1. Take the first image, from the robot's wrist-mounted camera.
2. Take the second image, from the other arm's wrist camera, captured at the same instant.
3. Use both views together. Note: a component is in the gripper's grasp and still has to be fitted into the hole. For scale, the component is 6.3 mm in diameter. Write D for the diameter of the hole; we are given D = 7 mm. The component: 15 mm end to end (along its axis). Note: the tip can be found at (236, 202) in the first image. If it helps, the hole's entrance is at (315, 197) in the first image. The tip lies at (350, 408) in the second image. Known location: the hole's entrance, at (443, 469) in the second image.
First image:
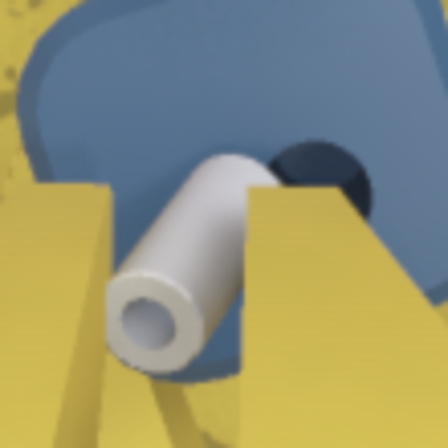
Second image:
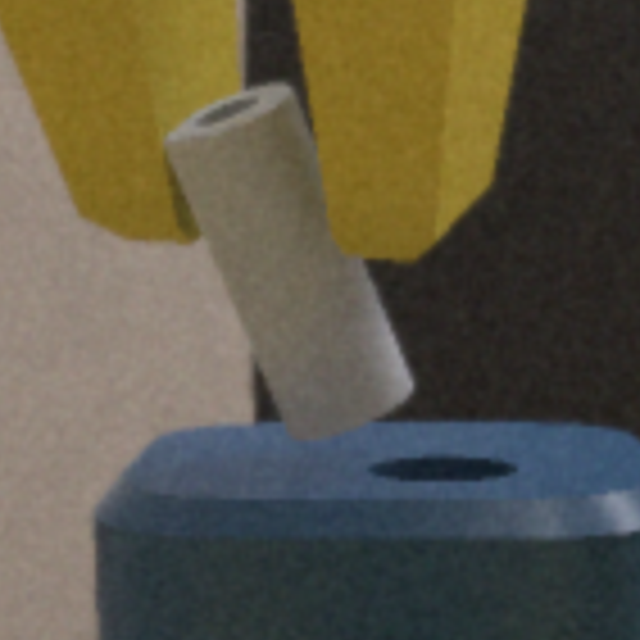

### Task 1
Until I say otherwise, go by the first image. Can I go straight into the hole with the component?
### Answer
No. Tilt the component's rear end 16° right and 17° up in the image, pivoting on its tip. Move the component 5 mm right. Then slide it straight in.
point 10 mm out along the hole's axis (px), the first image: (312, 226)
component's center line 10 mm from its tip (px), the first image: (179, 280)
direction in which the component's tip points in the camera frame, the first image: [0.27, -0.39, 0.88]
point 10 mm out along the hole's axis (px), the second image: (442, 252)
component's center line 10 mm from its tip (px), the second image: (268, 214)
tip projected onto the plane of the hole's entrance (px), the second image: (351, 463)
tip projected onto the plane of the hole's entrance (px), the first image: (238, 195)
